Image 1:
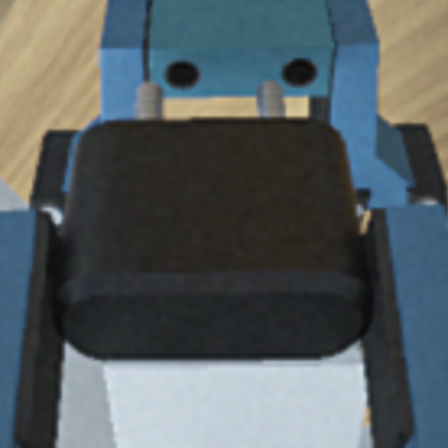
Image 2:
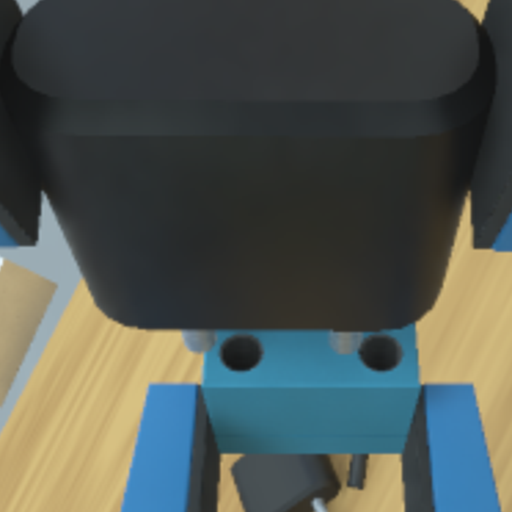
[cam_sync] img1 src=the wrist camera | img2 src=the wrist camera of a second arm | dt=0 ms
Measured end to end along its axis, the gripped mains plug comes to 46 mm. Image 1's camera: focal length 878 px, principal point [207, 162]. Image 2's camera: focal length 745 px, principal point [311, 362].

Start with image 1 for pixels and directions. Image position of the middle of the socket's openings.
[241, 74]
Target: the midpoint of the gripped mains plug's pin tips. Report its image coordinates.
[210, 90]
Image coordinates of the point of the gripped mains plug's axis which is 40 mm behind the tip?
[212, 288]
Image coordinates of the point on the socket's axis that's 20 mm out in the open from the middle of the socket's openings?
[245, 158]
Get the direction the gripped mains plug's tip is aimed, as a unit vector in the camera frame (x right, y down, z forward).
[0.00, -0.68, 0.73]
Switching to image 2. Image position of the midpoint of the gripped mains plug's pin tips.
[272, 341]
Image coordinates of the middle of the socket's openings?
[311, 352]
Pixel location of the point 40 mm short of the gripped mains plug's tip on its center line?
[252, 100]
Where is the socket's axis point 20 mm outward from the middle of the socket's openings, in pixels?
[311, 264]
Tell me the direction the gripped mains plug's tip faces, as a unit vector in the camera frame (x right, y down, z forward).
[0.00, 0.48, 0.87]
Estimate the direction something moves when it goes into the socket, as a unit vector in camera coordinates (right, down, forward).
[0.00, 0.48, 0.87]
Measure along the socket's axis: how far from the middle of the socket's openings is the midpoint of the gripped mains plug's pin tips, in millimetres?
3.6 mm
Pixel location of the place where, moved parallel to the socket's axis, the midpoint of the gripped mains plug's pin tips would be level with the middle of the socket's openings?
[274, 354]
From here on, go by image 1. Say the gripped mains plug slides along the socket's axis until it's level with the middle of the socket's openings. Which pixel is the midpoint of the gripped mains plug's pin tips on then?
[209, 76]
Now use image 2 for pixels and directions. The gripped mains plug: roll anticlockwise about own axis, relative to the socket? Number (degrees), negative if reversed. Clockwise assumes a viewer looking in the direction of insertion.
0
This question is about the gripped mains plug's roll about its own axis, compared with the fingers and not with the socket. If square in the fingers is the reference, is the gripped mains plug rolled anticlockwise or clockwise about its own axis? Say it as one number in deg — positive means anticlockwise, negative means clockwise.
0
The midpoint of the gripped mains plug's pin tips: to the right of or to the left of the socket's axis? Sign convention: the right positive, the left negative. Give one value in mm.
-5.1
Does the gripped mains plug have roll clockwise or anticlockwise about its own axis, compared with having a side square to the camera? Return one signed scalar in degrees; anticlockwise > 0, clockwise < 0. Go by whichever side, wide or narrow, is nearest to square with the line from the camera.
-6
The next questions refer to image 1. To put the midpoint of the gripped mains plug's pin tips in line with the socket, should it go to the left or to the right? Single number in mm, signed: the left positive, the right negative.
-5.0
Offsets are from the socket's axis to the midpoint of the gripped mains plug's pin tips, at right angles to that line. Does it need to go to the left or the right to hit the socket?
right
